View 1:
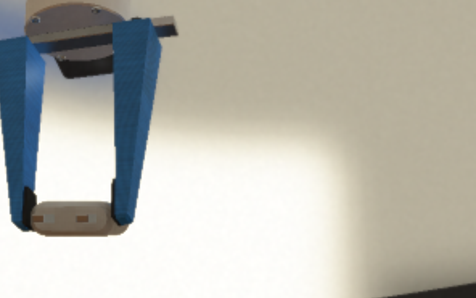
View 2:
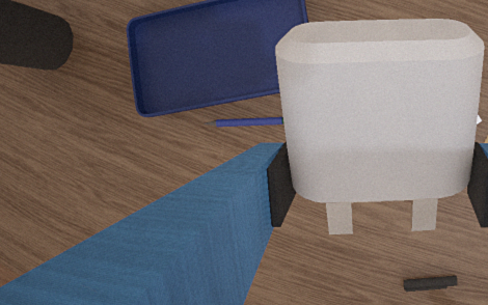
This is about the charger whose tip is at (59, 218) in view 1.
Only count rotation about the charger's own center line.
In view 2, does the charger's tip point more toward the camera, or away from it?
away

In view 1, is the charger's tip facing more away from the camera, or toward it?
toward

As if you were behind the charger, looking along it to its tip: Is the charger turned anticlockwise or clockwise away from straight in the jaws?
anticlockwise

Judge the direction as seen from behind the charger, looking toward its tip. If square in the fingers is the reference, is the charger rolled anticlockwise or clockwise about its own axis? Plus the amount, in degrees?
anticlockwise, 4°
